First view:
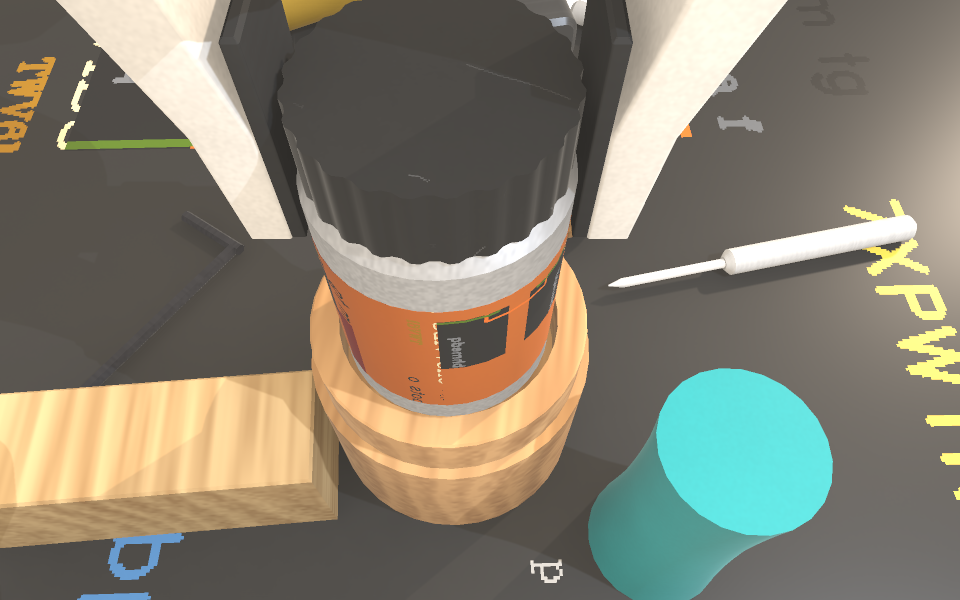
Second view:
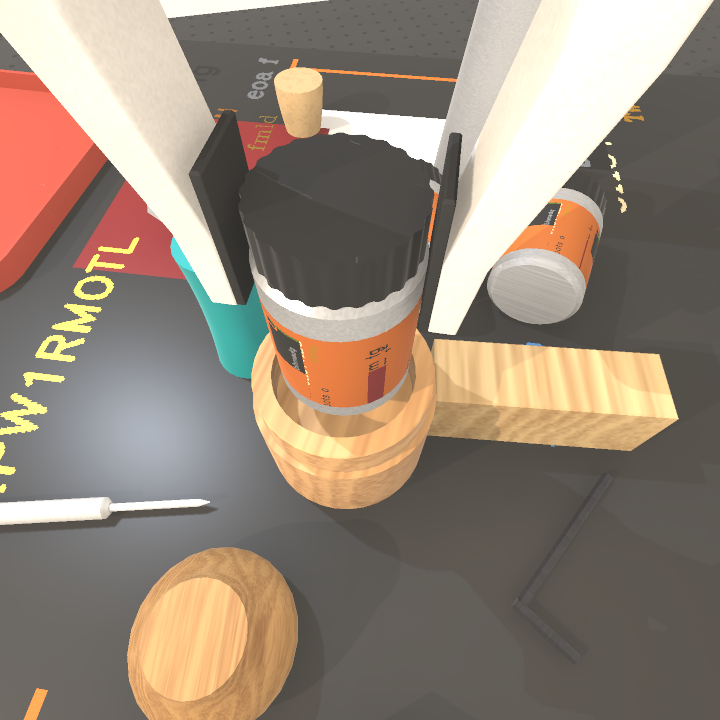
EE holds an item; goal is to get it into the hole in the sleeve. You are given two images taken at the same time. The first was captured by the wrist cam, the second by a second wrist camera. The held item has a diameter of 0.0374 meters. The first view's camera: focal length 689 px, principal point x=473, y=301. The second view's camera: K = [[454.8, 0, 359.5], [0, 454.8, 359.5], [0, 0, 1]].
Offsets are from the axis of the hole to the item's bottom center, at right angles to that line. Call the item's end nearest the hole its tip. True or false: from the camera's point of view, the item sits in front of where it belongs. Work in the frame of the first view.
True
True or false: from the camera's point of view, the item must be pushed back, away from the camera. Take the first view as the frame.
True
